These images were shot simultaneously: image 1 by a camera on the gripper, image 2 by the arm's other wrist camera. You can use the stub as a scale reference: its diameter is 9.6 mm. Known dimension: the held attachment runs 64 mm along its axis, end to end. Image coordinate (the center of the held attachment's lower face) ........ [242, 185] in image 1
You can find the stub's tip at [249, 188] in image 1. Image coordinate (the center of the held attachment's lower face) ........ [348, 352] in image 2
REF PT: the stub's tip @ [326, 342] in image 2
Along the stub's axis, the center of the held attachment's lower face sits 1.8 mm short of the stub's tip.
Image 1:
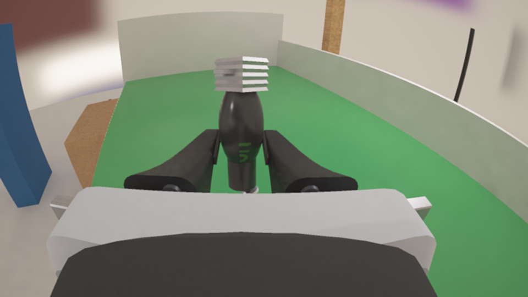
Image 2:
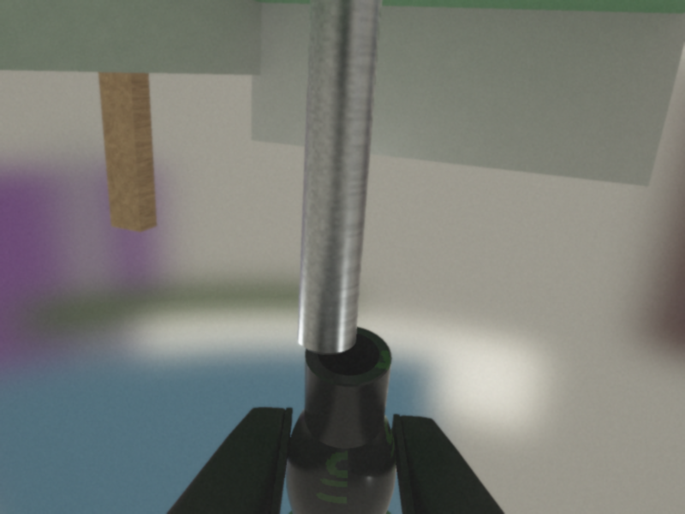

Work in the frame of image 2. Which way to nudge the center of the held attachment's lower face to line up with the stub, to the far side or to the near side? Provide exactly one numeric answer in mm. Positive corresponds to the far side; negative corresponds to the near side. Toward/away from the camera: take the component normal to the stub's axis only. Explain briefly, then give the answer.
Image 2: leading end at [348, 352], stub at [326, 342]
Image 1: leading end at [242, 185], stub at [249, 188]
Let g be the gap along the axis, d the offset away from image 2's camera, and s the offset to the right in image 2
s ≈ 3.8 mm
In image 2 it looks 1.5 mm out along the axis: 0.88 g - 0.47 d + 0.01 s = 1.5
In image 1 it looks 1.4 mm out along the axis: 0.75 g + 0.66 d - 0.04 s = 1.4
Solving: g = 1.8 mm, d = 0.3 mm
Final answer: -0.3
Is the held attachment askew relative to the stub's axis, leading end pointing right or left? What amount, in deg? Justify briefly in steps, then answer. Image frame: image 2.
Leading end at [348, 352]
30 mm back along its center line: [340, 465]
If it were straight, that would be at [338, 495]
The difference has a component of 1.5 px right
At about 5.22 px/mm, that's 1.5 / 5.22 = 0.3 mm
Its tail end leans asin(0.3 / 30) = 1° that way, so its leading end points left
Final answer: left, 1°
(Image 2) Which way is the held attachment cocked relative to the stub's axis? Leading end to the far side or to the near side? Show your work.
Leading end at [348, 352]
30 mm back along its center line: [340, 465]
If it were straight, that would be at [338, 495]
The difference has a component of 27.2 px to the far side
At about 3.75 px/mm, that's 27.2 / 3.75 = 7.3 mm
Its tail end leans asin(7.3 / 30) = 14° that way, so its leading end points to the near side
Final answer: near side
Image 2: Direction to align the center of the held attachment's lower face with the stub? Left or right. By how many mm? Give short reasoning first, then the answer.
Leading end at [348, 352], stub at [326, 342]
Gap along the axis ≈ 1.8 mm
Pushed straight on, it lands at [349, 343]
Its miss has a component of 22.7 px right
Scale that way ≈ 6.03 px/mm
Offset = 22.7 / 6.03 = 3.8 mm
Final answer: left, 3.8 mm
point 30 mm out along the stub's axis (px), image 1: [250, 138]
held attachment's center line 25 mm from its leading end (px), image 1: [241, 139]
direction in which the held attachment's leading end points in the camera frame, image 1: [-0.02, 0.95, 0.30]
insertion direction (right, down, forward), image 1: [-0.05, 0.85, 0.52]
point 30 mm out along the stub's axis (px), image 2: [318, 487]
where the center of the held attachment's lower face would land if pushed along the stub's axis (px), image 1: [242, 187]
